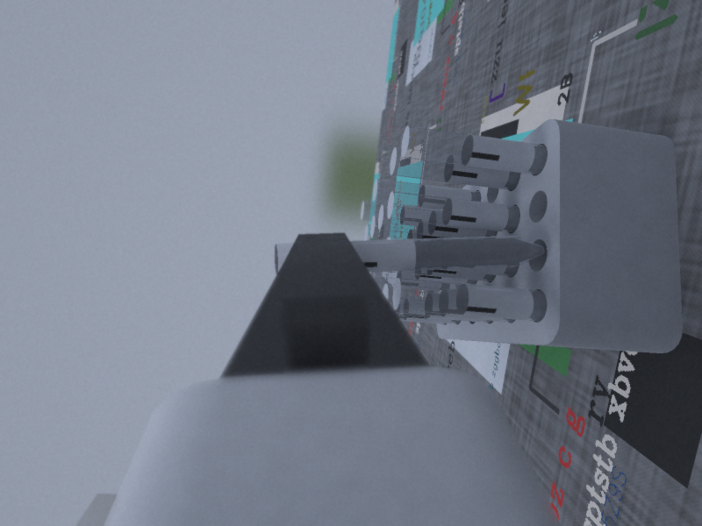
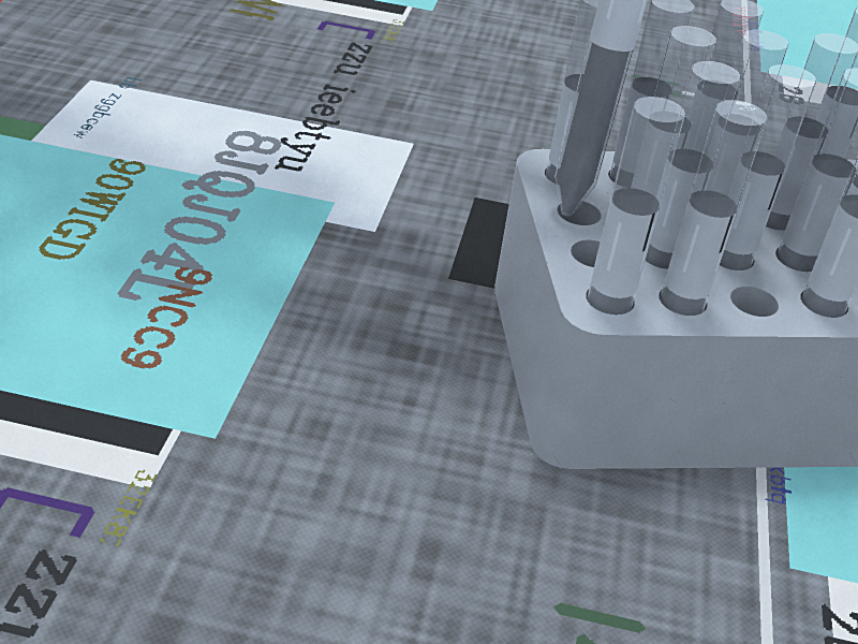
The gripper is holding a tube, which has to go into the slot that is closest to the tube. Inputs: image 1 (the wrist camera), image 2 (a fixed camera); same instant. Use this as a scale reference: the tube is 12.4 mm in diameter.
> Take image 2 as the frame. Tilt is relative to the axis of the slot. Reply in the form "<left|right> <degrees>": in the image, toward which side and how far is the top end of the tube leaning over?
right 2

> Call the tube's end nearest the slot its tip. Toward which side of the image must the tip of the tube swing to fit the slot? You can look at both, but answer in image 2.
Right

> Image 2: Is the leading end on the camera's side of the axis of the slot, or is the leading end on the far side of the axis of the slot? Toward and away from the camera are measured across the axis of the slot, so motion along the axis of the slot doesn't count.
camera's side

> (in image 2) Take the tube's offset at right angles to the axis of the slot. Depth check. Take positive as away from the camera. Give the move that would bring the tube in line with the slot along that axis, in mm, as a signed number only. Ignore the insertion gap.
+2.6

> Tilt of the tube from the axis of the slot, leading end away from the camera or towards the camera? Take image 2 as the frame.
towards

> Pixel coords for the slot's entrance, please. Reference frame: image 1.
[537, 255]

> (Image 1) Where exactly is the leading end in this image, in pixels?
[542, 250]

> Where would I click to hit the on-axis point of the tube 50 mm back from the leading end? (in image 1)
[419, 254]

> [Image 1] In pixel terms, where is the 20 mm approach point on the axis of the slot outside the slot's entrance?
[491, 250]

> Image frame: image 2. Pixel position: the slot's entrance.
[579, 212]

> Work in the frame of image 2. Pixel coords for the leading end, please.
[566, 213]

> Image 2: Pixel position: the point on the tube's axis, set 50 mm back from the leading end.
[609, 53]

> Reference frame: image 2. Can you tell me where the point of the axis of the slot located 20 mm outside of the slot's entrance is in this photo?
[592, 155]

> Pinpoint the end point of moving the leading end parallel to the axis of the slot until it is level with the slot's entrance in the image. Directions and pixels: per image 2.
[566, 214]

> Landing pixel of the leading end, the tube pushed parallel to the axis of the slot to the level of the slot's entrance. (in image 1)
[543, 250]

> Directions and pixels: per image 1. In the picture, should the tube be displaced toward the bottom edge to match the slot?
Yes

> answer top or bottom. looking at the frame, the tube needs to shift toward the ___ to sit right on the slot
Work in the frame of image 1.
bottom

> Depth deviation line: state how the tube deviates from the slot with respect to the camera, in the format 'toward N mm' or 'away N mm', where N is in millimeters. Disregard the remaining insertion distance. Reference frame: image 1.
toward 3.8 mm

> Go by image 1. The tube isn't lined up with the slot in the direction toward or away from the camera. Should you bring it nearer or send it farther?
Farther
